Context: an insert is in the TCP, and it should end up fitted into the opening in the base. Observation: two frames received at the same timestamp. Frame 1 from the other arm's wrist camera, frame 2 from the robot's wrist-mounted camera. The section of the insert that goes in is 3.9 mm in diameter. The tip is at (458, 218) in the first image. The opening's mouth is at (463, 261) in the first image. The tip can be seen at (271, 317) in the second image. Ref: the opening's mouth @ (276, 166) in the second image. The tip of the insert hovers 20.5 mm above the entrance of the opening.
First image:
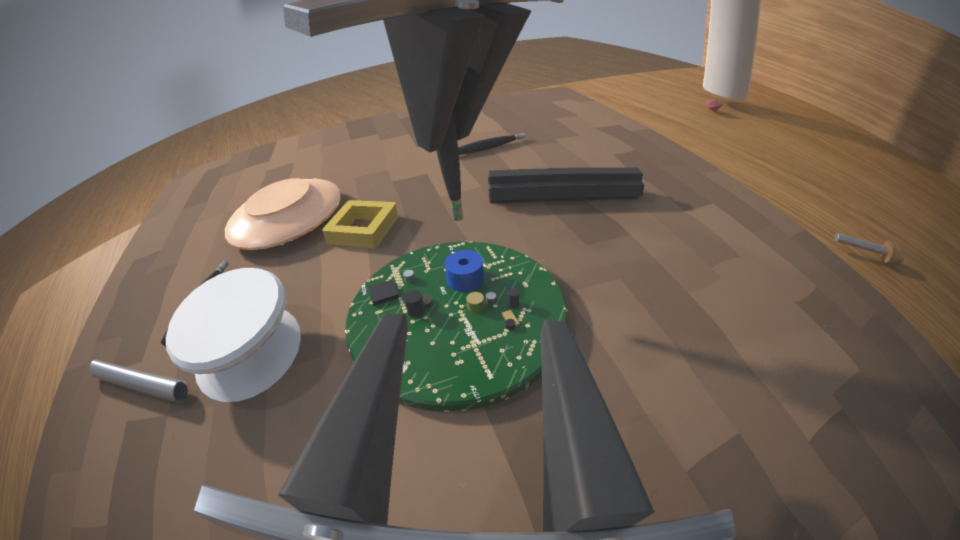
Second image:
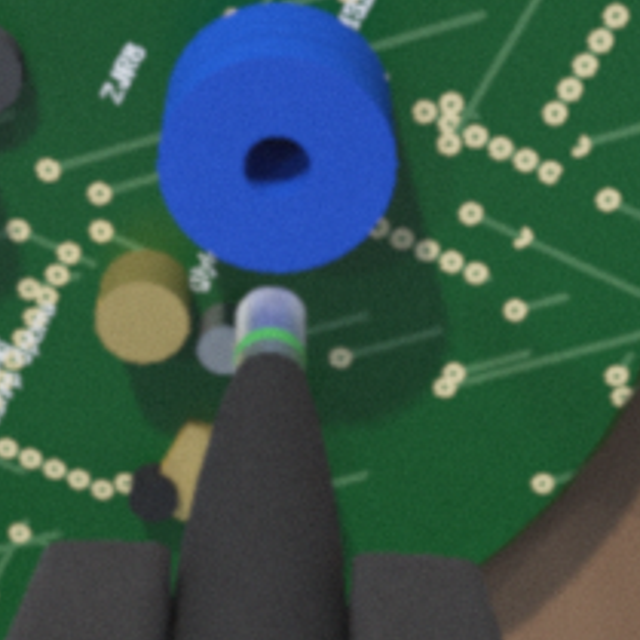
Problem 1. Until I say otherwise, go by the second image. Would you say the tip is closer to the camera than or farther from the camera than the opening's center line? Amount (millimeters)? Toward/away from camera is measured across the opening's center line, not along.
0 mm
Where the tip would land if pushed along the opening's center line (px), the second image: (277, 163)
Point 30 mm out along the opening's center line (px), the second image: (268, 410)
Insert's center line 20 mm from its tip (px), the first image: (450, 168)
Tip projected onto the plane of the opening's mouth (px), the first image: (463, 261)
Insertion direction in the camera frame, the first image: [0.07, 0.76, 0.64]
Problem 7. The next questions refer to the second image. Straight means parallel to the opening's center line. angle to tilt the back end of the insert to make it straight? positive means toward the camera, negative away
-4°
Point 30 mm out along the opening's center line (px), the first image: (456, 196)
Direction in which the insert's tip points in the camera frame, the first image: [0.13, 0.79, 0.60]
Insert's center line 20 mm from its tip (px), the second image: (264, 496)
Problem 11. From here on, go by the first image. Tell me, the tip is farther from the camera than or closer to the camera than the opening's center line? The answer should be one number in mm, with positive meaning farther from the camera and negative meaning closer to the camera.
0
